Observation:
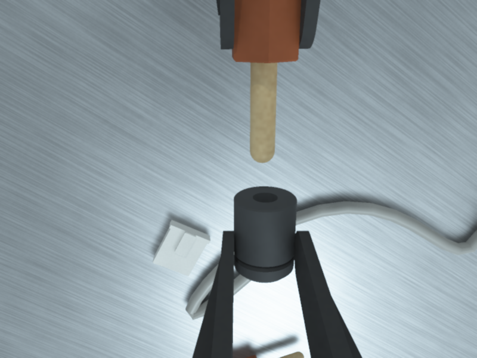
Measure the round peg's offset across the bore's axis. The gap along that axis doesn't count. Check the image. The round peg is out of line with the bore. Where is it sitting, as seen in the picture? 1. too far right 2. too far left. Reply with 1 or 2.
2
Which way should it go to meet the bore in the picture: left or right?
Right
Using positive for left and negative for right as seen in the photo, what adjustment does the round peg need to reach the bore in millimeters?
-1.1 mm
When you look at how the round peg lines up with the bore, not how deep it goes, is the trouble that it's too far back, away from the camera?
Yes
